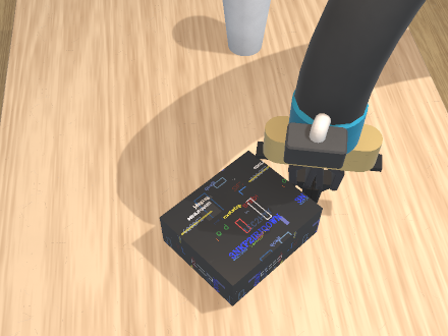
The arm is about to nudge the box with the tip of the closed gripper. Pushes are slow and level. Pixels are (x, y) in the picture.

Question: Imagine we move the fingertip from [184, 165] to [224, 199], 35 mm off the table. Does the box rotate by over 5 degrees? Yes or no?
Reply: No
